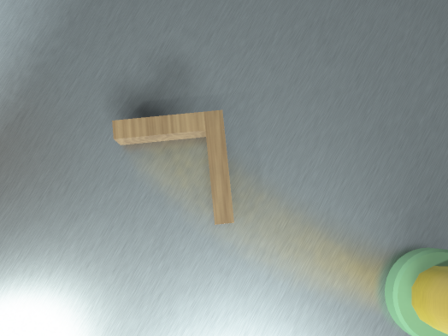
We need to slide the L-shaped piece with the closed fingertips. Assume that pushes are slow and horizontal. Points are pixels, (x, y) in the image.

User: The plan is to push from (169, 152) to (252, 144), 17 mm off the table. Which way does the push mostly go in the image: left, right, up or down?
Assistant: right

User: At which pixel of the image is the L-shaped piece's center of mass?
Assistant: (192, 150)

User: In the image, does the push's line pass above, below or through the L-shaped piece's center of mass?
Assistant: Through it

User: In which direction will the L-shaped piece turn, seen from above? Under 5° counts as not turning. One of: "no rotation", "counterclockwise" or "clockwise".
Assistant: no rotation
